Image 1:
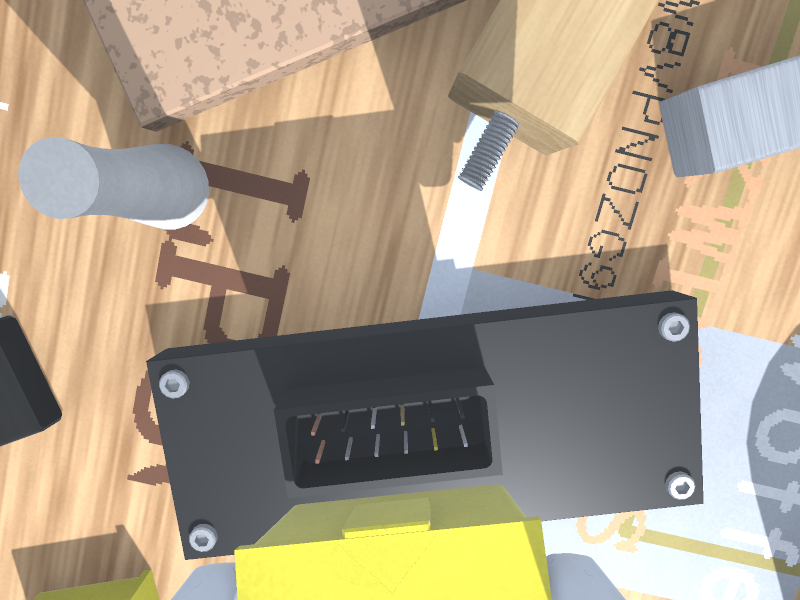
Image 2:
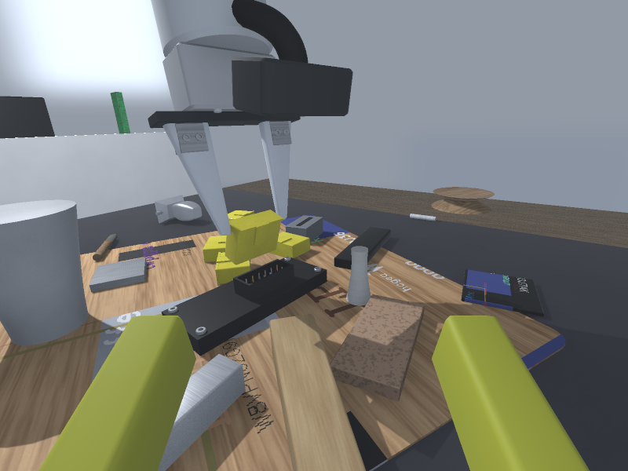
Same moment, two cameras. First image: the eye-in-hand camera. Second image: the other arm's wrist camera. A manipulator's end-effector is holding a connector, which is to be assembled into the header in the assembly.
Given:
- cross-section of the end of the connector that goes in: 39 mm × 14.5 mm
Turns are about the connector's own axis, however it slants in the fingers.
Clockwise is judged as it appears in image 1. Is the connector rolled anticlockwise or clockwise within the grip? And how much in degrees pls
anticlockwise, 4°
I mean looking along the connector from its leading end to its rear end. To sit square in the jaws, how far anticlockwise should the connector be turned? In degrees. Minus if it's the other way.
4
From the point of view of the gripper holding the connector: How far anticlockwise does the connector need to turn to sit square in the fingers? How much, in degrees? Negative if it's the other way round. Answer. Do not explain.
-4
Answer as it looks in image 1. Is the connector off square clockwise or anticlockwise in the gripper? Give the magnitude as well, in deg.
anticlockwise, 4°
